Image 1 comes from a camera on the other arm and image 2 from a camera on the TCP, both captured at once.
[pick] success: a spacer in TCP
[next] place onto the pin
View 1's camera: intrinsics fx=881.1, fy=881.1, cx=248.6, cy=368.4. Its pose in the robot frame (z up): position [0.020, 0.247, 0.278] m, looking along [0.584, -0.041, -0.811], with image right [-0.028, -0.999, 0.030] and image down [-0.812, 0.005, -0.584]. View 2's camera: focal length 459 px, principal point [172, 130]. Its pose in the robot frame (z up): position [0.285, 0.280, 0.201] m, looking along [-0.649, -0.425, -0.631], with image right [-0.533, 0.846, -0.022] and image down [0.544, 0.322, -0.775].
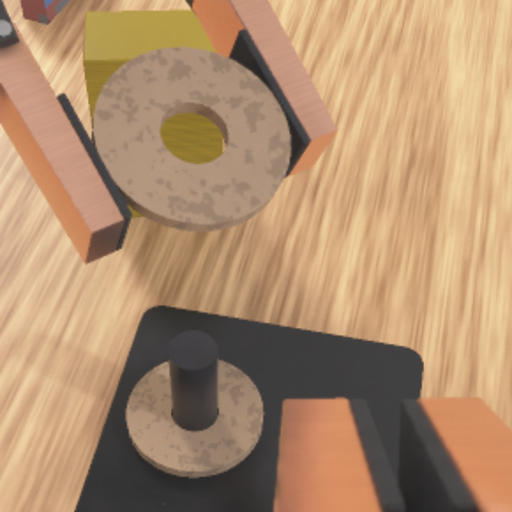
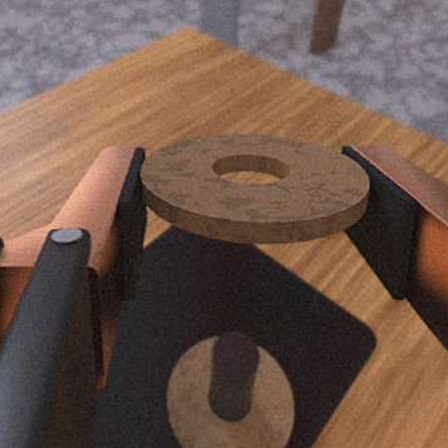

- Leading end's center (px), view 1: [191, 142]
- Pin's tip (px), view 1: [192, 350]
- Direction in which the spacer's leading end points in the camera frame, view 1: [-0.23, 0.29, 0.93]
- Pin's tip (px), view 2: [235, 354]
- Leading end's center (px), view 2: [249, 186]
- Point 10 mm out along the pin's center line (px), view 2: [237, 340]
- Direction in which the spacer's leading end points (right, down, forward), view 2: [0.02, 0.95, 0.30]
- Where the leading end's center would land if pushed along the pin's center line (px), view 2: [229, 357]
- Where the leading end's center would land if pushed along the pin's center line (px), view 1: [197, 344]
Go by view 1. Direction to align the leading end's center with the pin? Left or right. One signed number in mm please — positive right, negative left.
-1.6
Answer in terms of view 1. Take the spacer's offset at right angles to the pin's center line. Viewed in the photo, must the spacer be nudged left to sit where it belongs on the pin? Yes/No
Yes
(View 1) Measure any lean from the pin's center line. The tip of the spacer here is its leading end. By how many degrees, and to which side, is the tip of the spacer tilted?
10.4° to the left
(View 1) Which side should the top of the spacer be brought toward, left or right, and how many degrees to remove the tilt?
Left, 10.4°
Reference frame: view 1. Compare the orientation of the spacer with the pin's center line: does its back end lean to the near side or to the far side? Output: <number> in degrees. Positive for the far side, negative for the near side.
-18.9
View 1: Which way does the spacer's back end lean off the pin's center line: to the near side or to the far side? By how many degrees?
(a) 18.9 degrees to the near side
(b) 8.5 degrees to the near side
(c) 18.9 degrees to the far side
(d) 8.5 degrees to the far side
a
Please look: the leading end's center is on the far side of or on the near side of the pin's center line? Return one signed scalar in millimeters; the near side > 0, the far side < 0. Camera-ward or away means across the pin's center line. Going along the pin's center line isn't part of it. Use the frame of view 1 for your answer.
-2.3
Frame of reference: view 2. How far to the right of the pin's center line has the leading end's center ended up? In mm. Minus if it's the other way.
-2.2
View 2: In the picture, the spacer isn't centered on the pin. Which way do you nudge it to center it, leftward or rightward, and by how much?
Rightward, 2.2 mm
